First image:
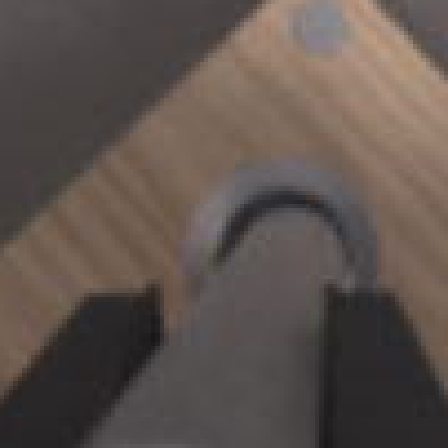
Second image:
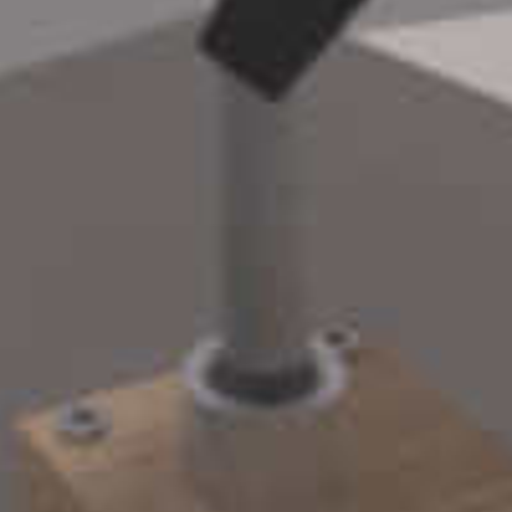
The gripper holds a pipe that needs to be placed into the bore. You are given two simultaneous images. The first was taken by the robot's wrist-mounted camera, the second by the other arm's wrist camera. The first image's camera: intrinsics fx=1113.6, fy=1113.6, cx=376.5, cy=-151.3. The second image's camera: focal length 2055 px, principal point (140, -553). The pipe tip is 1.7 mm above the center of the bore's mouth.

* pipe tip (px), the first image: (291, 263)
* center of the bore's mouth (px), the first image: (281, 261)
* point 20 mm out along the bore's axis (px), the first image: (256, 312)
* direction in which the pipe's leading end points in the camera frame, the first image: [0.00, 0.18, 0.98]
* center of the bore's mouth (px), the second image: (263, 371)
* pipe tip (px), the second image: (265, 349)
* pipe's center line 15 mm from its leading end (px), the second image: (263, 211)
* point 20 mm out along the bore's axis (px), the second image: (261, 185)
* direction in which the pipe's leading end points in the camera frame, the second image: [0.02, 1.00, 0.09]
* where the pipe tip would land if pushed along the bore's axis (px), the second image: (265, 365)
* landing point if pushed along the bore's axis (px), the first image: (292, 260)
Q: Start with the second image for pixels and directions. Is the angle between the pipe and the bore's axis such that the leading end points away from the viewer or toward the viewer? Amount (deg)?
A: 0°
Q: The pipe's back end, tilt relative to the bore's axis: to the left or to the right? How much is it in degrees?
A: 0°
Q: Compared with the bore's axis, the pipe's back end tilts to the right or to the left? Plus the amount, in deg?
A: 0°
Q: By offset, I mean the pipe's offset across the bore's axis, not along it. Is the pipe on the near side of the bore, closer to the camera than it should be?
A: No
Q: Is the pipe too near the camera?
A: No
